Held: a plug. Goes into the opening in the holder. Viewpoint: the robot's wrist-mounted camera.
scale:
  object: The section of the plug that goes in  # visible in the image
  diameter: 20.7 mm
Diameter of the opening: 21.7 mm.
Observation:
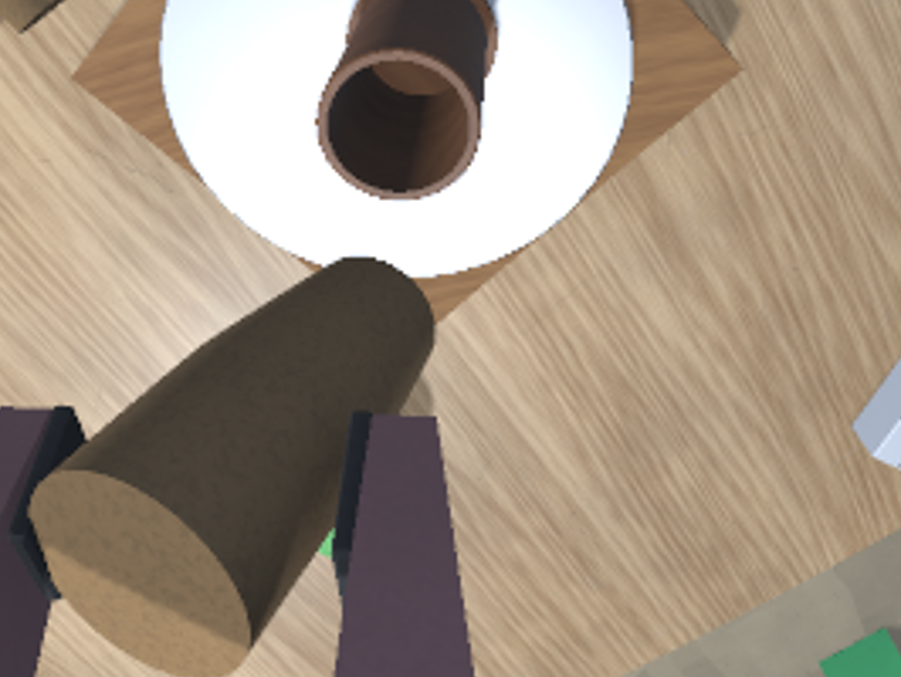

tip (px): (371, 319)
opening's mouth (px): (397, 127)
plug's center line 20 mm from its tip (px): (283, 413)
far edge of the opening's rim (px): (382, 190)
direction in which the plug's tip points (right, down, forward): [0.34, -0.55, 0.76]
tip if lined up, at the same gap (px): (357, 282)
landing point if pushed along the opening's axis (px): (407, 156)

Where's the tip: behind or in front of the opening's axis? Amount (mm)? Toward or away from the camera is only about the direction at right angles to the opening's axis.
4.3 mm behind

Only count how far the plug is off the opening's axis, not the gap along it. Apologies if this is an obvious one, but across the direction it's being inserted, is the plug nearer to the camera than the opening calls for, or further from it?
further

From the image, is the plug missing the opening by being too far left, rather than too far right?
No

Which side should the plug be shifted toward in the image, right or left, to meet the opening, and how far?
Left, 2.4 mm

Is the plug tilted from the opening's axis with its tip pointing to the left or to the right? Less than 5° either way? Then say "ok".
right

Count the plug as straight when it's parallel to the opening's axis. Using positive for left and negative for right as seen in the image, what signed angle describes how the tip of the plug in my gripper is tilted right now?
-19°
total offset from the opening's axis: 5.0 mm
